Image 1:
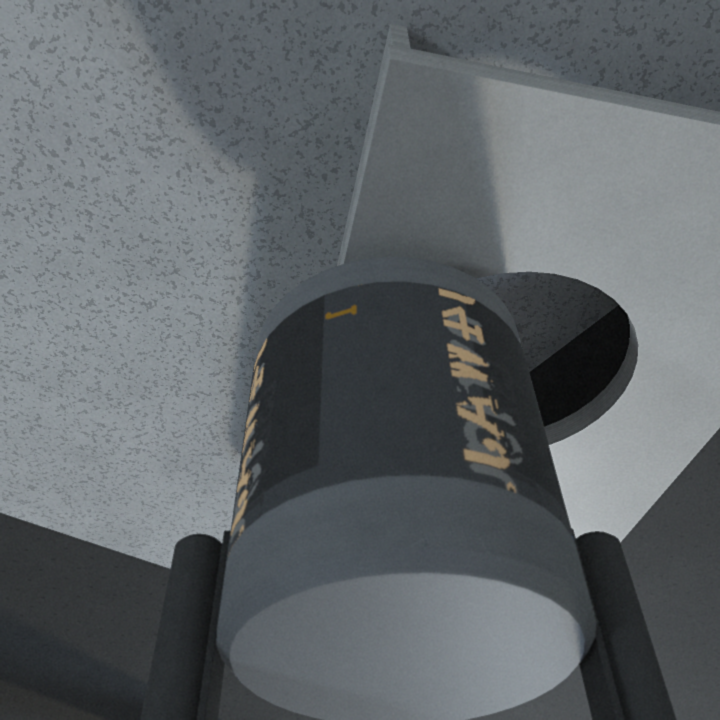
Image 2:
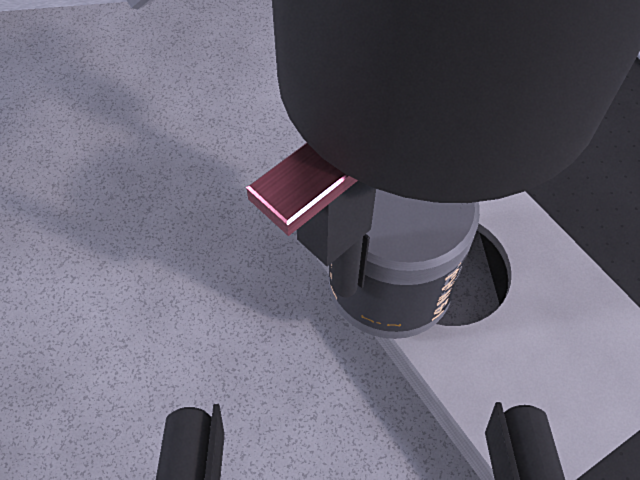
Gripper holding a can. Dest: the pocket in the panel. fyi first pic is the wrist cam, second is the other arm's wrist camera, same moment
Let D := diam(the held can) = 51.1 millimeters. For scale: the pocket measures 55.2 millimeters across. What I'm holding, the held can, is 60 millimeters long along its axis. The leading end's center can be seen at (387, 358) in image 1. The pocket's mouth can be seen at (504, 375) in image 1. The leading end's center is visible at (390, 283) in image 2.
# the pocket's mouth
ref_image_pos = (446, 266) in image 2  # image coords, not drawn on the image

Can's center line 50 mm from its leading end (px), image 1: (401, 595)
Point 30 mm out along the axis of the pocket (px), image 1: (531, 494)
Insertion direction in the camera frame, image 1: [-0.01, -0.70, 0.72]
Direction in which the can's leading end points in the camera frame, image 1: [-0.01, -0.69, 0.72]
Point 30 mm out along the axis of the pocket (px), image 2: (459, 230)
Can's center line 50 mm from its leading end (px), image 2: (402, 217)
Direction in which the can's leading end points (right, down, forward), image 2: [0.01, 0.52, 0.86]
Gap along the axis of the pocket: 4.8 mm
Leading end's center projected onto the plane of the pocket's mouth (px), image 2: (389, 288)
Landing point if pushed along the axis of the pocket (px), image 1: (386, 341)

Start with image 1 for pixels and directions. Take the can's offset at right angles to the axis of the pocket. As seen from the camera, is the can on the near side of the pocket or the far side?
near

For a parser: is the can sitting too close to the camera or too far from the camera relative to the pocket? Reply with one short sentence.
It is too close to the camera.
